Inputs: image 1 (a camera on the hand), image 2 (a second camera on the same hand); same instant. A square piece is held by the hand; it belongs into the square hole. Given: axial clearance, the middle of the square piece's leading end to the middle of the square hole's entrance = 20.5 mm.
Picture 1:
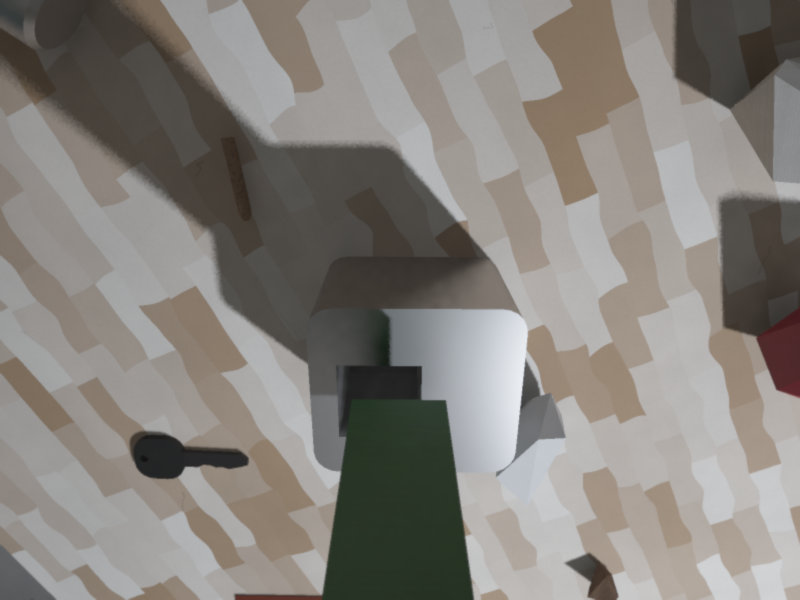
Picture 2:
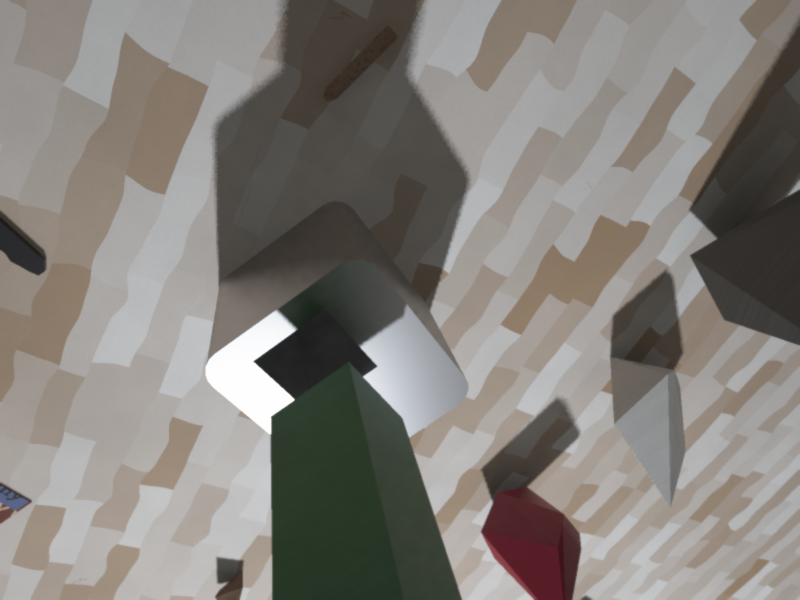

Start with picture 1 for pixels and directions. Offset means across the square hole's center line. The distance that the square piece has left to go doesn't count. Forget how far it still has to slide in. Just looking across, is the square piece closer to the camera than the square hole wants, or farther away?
closer
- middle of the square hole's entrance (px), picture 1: (379, 402)
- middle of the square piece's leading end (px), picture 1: (398, 438)
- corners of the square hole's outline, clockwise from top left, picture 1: (336, 365), (422, 366), (420, 437), (339, 437)
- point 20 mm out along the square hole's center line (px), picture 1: (377, 439)
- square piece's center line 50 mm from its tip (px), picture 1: (397, 583)
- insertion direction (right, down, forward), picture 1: [0.00, -0.38, 0.93]
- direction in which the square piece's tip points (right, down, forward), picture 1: [0.00, -0.38, 0.93]
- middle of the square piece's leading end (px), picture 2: (338, 417)
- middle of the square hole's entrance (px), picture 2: (317, 364)
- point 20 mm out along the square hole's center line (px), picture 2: (322, 404)
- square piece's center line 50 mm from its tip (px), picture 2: (366, 574)
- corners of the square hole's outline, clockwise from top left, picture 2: (252, 361), (325, 309), (377, 366), (309, 413)
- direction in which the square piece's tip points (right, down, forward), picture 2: [-0.21, -0.47, 0.86]
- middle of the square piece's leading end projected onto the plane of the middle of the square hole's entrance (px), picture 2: (331, 375)
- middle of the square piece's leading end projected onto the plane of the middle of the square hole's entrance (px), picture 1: (398, 400)
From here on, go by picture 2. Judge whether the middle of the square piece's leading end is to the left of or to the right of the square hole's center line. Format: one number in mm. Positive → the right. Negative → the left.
3.8
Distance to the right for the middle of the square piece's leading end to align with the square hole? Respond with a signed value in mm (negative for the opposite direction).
-3.8
